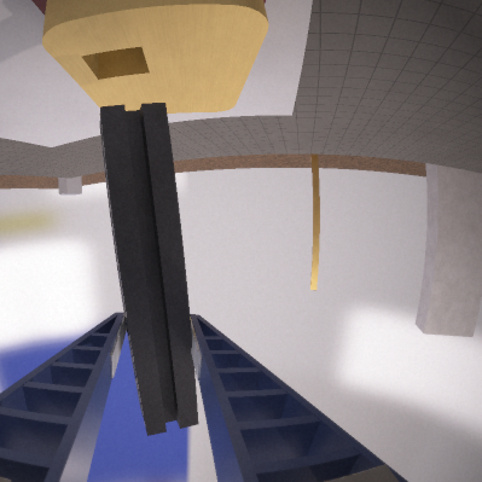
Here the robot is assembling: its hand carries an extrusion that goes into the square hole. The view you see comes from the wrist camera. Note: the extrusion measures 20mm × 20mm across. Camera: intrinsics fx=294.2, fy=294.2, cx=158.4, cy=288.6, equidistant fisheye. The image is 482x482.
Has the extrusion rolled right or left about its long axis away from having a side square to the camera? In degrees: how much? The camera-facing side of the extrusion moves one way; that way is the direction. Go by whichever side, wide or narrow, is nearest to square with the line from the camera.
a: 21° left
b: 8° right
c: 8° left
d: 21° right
b
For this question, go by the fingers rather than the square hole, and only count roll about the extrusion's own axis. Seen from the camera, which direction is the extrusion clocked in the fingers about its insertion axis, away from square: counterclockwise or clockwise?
clockwise
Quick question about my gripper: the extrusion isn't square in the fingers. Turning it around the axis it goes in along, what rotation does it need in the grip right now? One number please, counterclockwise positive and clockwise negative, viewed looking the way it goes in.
11°
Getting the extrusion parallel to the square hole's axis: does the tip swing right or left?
right
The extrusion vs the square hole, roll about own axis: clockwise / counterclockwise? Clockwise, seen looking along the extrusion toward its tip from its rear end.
clockwise
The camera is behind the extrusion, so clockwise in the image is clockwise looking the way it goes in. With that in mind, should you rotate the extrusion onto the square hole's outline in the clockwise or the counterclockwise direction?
Rotate it in the counterclockwise direction.
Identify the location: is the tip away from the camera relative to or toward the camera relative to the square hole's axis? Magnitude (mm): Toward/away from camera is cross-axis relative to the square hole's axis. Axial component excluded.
toward, 4.5 mm
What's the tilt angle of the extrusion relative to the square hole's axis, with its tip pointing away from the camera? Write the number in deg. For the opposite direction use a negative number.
1
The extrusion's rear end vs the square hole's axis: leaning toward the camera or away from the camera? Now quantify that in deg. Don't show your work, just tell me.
toward, 1°
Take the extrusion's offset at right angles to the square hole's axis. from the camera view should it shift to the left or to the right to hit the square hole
to the left
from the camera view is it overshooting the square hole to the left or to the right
to the right
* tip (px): (129, 115)
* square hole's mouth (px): (117, 64)
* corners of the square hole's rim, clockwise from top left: (81, 56), (141, 46), (149, 72), (98, 79)
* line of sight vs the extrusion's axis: 69°
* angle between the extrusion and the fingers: 89°
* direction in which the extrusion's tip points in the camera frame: [-0.12, -0.97, -0.23]
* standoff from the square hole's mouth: 23.4 mm
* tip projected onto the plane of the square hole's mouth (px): (128, 58)
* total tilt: 4°
